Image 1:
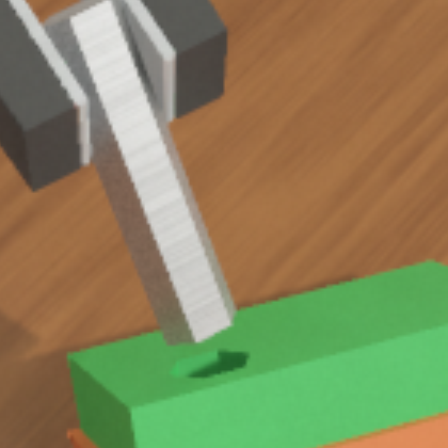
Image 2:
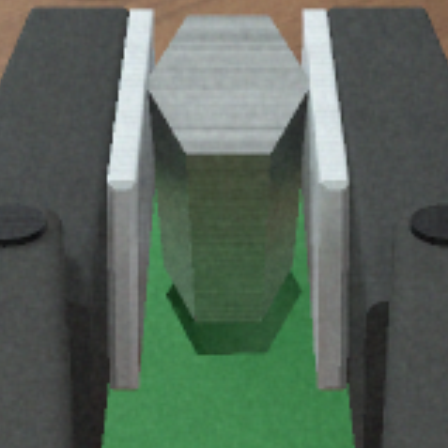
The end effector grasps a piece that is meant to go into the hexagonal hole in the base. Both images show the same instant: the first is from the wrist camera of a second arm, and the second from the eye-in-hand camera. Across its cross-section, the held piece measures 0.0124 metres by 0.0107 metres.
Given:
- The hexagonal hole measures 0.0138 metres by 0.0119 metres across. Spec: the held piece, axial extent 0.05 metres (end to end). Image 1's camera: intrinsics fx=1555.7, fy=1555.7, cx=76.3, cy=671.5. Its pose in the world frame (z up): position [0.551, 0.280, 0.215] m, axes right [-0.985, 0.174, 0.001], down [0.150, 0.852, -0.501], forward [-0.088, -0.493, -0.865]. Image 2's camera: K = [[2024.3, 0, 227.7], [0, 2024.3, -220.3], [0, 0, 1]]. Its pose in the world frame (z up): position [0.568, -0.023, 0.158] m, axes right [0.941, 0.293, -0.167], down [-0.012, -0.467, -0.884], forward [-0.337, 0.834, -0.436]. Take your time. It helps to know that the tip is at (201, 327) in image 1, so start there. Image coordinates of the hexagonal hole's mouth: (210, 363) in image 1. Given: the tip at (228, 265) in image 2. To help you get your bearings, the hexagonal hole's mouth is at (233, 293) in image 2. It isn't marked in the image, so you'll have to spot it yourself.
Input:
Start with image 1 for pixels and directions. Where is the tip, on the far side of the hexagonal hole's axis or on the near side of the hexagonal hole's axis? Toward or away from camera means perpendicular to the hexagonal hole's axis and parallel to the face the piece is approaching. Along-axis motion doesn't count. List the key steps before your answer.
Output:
Image 1: tip at (201, 327), hexagonal hole at (210, 363)
Image 2: tip at (228, 265), hexagonal hole at (233, 293)
Let g be the gap along the axis, d the offset away from image 1's camera, and s the offset to the right in image 1
s ≈ -0.6 mm
In image 1 it looks 5.7 mm out along the axis: 0.96 g + 0.3 d = 5.7
In image 2 it looks 1.2 mm across the axis (right is positive): -0.84 d - 0.53 s = 1.2
Solving: g = 6.3 mm, d = -1.0 mm
Answer: near side
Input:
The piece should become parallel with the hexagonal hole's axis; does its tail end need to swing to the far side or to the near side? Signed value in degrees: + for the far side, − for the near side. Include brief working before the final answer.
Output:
If it were straight, the piece would be seen about 74° from end-on
It's seen about 71° from end-on
Its tail end leans 74 - 71 = 3° to the near side, so its tip points to the far side
Answer: 3
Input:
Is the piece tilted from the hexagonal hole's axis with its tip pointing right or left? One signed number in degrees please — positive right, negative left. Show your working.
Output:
Tip at (201, 327)
30 mm back along its center line: (130, 144)
If it were straight, that would be at (172, 129)
The difference has a component of 43.7 px left
At about 6.85 px/mm, that's 43.7 / 6.85 = 6.4 mm
Its tail end leans asin(6.4 / 30) = 12° that way, so its tip points right
Answer: 12
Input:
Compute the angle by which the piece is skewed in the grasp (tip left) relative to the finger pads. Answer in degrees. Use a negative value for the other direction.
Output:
0
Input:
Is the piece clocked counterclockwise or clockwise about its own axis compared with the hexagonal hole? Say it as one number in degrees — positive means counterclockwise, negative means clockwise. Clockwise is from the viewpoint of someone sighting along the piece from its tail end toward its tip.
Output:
2
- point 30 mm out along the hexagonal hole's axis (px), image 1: (182, 171)
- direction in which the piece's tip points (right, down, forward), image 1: [0.38, 0.79, 0.48]
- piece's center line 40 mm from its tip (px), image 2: (228, 127)
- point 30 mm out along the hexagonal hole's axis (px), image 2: (157, 199)
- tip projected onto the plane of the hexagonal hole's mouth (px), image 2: (242, 283)
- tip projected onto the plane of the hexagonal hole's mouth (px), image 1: (207, 366)
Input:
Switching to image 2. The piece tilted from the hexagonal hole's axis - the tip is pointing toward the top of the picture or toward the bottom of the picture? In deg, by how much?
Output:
up, 1°
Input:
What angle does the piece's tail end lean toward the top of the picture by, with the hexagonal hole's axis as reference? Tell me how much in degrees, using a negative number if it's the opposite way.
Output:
-1
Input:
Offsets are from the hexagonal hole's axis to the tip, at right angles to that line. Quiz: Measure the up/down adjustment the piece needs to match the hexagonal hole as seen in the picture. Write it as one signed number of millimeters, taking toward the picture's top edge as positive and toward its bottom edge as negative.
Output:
-0.9 mm
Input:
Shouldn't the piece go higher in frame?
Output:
No
